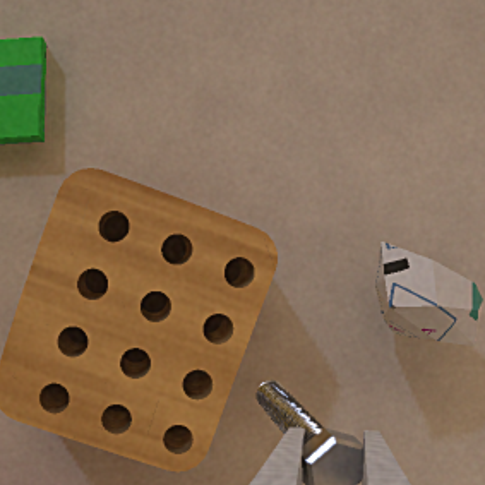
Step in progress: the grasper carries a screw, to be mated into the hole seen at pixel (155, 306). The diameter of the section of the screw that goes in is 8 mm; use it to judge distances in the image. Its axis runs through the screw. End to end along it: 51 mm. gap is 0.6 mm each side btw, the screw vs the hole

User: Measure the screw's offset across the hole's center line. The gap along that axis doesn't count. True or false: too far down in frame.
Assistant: True
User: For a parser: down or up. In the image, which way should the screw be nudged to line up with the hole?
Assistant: up
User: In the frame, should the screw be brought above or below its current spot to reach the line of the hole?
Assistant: Above
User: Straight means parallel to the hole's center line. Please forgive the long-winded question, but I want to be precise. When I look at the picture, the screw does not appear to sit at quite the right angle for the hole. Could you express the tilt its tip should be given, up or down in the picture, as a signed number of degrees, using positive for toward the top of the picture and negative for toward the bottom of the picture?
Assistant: -7.0°
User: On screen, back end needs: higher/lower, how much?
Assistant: Higher, 7.0°
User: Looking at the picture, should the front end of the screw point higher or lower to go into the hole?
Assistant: lower
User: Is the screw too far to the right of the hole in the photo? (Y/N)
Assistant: Y
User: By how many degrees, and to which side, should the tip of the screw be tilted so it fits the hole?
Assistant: 5.8° to the right
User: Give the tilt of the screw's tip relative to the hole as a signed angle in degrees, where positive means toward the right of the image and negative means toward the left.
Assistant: -5.8°
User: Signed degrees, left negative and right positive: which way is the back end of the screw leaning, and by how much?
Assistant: +5.8°
